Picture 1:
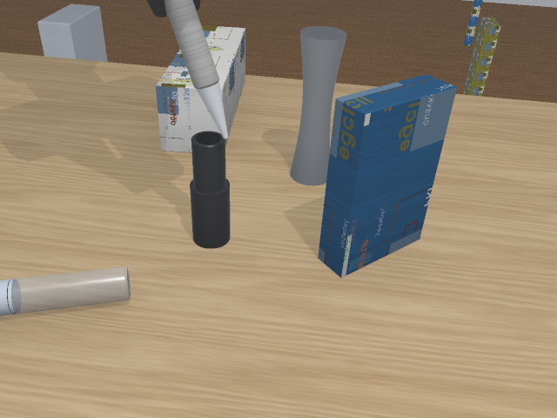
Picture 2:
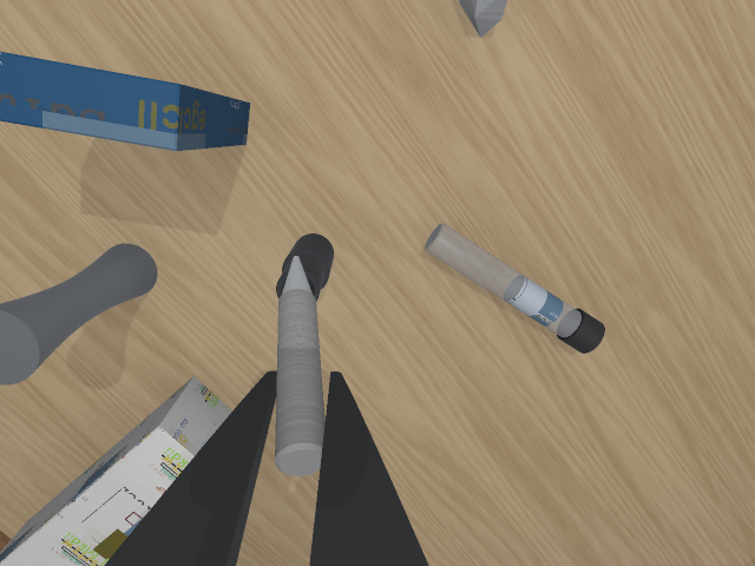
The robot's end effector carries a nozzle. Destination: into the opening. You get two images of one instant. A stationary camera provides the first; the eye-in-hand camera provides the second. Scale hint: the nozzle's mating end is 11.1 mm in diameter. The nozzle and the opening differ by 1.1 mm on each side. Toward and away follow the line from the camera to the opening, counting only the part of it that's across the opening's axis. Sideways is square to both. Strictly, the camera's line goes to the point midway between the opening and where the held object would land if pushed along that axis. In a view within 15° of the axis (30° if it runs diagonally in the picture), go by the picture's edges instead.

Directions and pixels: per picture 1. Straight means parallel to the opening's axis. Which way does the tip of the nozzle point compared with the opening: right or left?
Right
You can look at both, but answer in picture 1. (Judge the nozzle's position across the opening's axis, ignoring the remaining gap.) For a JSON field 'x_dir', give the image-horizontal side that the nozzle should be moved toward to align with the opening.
left
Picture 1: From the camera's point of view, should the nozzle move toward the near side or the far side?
Toward the far side.
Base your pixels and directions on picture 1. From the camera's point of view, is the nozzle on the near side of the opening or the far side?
The near side.
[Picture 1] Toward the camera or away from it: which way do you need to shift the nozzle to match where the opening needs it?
Away
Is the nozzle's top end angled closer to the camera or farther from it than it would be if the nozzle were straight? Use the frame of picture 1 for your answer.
It's angled farther from the camera.
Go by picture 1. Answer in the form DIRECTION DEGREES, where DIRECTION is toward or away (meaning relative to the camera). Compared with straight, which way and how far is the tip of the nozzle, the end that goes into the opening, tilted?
toward 11
